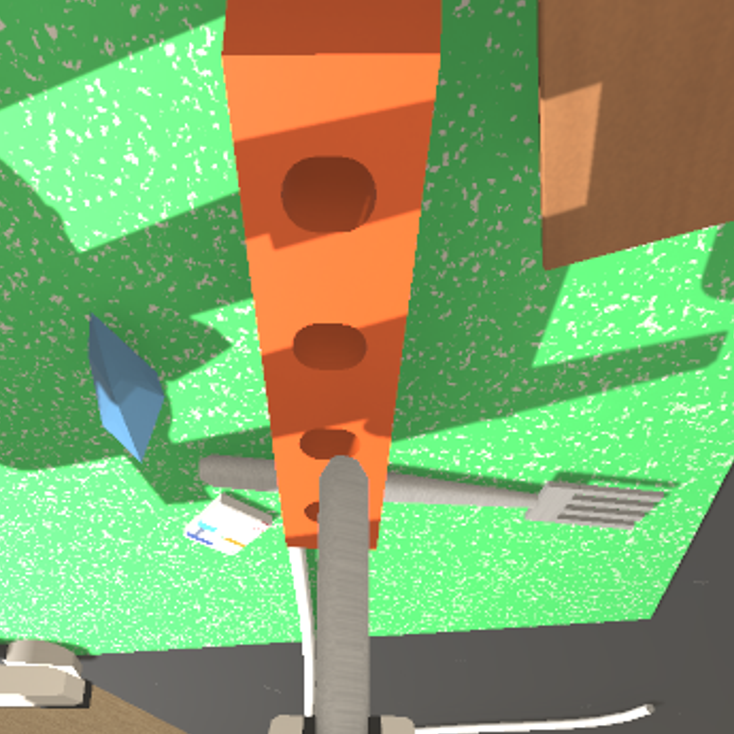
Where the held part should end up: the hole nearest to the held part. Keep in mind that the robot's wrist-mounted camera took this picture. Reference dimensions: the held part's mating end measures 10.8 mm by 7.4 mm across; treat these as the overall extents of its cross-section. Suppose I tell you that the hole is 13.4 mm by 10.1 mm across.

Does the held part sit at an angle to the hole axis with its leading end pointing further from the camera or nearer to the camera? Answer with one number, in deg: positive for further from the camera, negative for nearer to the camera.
-1

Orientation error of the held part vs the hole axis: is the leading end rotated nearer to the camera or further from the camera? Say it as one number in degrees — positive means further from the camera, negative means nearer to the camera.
-1

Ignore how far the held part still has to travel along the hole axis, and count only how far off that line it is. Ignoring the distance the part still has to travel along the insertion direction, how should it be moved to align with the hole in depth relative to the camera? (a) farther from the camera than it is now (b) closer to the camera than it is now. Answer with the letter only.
a

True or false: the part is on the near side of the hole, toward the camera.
True

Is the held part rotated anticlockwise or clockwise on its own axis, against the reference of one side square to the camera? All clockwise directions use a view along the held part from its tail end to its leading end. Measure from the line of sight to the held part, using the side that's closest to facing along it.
Clockwise

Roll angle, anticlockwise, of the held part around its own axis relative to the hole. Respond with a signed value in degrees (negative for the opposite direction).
-22

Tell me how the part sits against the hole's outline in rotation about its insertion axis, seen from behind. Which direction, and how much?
Clockwise, 22 degrees
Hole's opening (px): (329, 444)
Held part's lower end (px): (344, 463)
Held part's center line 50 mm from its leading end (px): (342, 690)
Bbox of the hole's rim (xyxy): [299, 428, 360, 460]
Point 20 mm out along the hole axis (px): (325, 527)
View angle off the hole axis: 52°
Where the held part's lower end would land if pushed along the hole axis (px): (345, 435)
